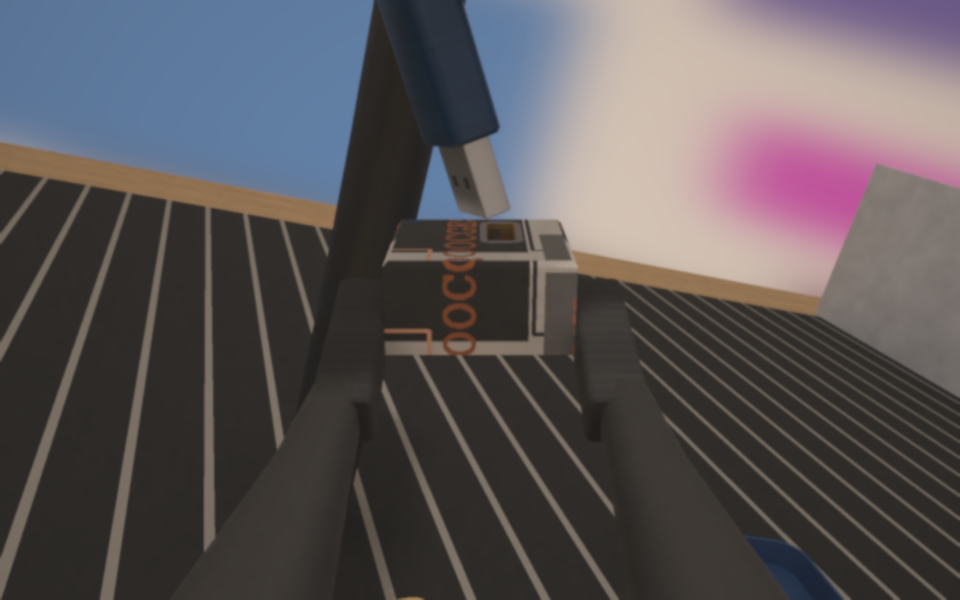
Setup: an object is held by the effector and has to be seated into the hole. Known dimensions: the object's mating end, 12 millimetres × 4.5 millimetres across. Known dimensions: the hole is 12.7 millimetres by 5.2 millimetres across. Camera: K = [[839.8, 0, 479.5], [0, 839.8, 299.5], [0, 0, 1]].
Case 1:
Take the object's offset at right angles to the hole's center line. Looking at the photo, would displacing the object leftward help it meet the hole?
No

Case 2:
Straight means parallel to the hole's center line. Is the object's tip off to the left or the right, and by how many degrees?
The right, 17°

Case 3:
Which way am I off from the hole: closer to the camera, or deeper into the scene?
Closer to the camera.
